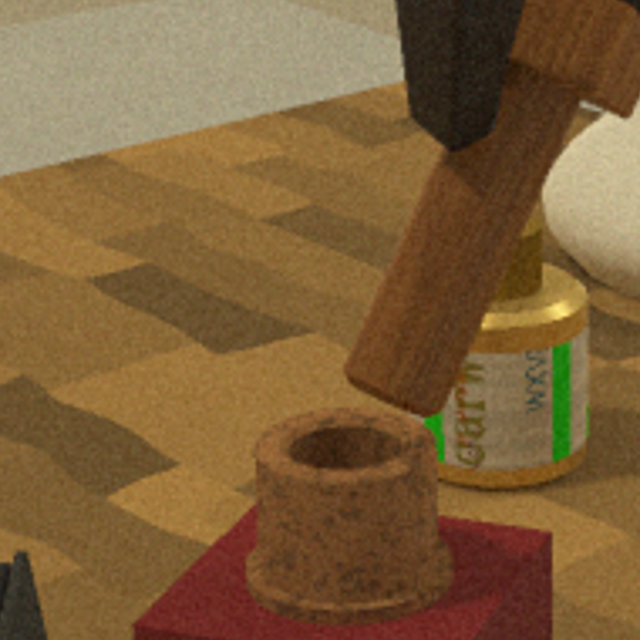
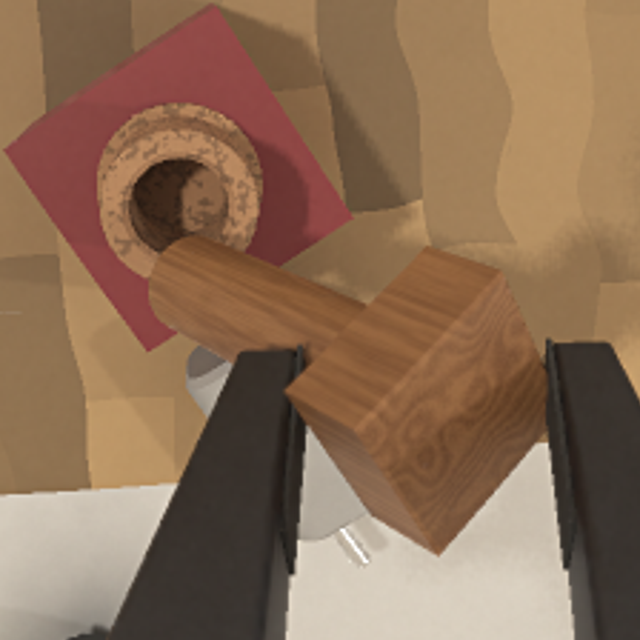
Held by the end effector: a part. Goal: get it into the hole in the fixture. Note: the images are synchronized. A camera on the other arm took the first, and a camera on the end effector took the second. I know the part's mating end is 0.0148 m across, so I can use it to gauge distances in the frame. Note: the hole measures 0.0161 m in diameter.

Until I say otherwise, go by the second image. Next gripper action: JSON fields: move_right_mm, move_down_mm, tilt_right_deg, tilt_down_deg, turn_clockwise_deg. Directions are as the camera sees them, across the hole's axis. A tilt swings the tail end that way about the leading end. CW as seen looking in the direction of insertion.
{"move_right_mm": -0.8, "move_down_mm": -9.2, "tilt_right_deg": -30, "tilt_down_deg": -2, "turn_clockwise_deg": 0}
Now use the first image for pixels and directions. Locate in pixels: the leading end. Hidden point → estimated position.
[388, 399]
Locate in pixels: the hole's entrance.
[345, 442]
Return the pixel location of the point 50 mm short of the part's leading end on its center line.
[539, 61]
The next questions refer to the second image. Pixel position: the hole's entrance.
[178, 209]
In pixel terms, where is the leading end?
[186, 280]
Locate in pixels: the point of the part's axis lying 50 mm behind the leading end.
[407, 389]
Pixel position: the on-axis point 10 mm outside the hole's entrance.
[178, 223]
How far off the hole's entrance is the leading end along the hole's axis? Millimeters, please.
9 mm
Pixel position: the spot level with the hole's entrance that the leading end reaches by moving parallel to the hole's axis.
[186, 265]
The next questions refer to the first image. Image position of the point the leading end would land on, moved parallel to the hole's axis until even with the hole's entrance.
[389, 461]
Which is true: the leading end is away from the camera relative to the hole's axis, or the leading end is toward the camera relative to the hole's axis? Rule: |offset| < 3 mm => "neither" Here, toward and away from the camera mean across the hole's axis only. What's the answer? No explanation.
toward
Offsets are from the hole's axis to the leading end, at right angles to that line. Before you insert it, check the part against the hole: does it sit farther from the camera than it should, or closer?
Closer
